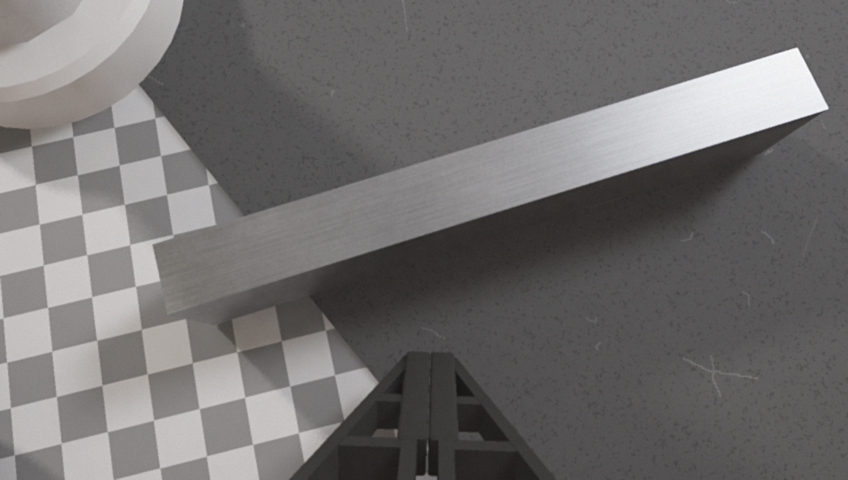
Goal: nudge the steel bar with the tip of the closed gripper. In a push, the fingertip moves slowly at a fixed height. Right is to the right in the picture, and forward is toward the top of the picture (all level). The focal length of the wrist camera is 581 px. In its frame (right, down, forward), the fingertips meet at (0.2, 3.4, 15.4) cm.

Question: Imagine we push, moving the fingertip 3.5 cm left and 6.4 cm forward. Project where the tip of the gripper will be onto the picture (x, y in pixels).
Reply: (309, 140)

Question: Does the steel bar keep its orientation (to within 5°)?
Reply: No.
